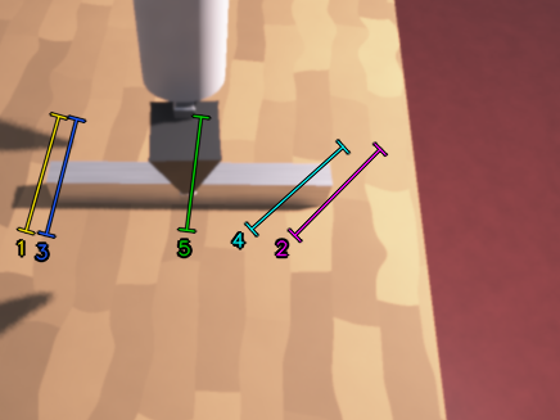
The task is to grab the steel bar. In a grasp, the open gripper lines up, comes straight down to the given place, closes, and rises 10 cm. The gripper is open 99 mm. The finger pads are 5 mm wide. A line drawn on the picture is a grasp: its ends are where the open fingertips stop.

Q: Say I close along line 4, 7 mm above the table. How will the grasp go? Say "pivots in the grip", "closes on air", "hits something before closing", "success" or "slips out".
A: pivots in the grip
